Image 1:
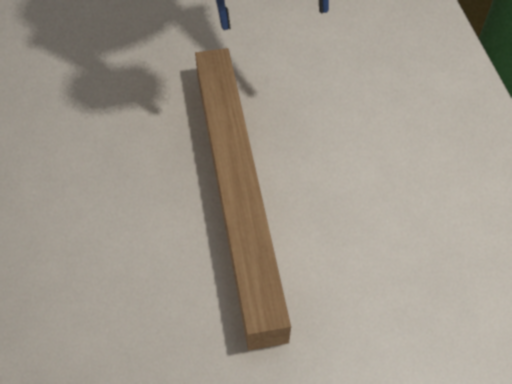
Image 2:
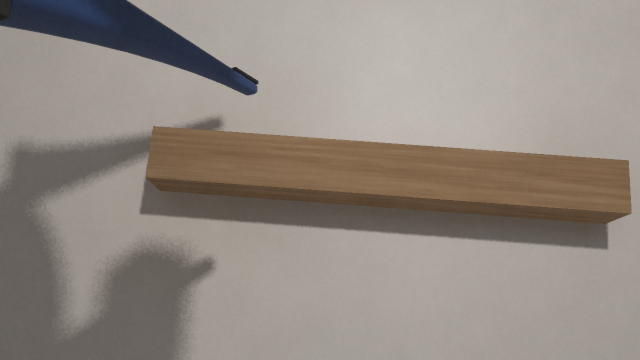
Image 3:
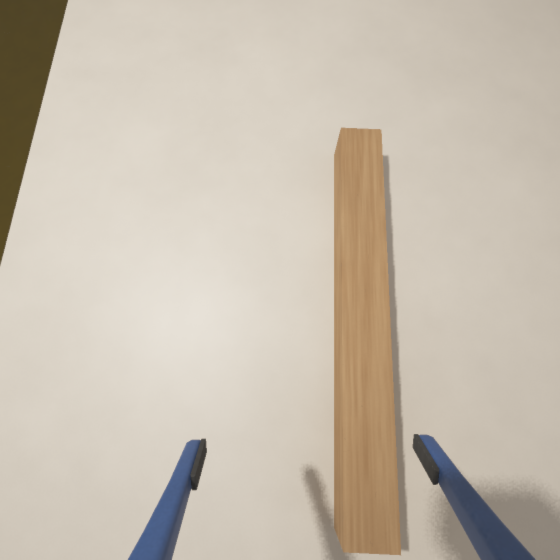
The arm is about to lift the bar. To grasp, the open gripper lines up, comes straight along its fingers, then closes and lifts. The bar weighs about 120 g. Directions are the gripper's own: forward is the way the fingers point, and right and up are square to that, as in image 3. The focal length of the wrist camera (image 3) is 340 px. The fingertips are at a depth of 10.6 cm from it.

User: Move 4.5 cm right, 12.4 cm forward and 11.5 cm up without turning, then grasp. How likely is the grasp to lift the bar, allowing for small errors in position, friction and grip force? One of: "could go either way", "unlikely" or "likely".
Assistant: unlikely

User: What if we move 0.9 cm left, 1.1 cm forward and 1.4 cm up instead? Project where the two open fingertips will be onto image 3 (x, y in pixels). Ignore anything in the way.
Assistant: (182, 384) and (374, 381)

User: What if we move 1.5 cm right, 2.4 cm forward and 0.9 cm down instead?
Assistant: (259, 419) and (424, 416)

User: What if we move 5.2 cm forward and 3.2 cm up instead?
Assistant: (225, 297) and (371, 295)

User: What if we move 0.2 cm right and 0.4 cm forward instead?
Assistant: (214, 436) and (413, 432)

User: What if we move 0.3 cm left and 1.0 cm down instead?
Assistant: (198, 473) and (399, 468)

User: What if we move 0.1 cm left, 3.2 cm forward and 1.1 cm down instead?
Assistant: (221, 412) and (377, 409)

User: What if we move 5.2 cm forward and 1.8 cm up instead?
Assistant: (226, 328) and (369, 325)

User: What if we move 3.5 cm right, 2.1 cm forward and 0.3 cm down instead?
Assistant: (313, 410) and (484, 406)
